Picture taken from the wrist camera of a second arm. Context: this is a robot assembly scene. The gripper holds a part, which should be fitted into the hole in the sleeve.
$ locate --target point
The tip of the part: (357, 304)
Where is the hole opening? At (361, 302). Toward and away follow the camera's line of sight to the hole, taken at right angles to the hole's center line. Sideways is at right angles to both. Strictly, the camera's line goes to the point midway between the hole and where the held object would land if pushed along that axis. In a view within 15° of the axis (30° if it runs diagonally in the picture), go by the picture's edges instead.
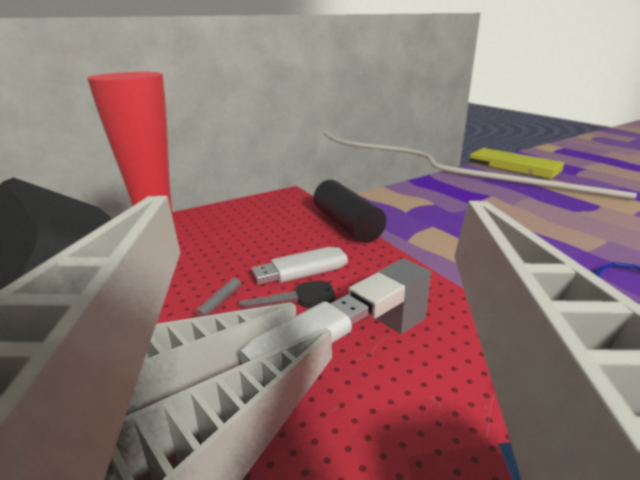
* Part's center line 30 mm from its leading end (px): (301, 335)
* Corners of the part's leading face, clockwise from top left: (348, 294), (368, 306), (368, 315), (347, 302)
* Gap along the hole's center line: 2 mm
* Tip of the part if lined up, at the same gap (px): (358, 304)
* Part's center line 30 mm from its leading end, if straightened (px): (301, 336)
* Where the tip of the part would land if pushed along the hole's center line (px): (361, 302)

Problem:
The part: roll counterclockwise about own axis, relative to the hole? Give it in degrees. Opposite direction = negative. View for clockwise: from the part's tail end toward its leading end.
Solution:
0

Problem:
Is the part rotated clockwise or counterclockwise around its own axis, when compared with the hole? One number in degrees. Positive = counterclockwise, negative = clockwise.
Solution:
0

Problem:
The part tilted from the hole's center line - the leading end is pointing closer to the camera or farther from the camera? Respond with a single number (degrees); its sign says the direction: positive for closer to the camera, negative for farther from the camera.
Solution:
0

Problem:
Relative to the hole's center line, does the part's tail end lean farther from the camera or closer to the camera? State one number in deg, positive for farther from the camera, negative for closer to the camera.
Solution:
0

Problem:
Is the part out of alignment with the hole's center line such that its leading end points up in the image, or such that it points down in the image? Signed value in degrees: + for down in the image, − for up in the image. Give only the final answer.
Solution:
0
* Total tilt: 0 degrees
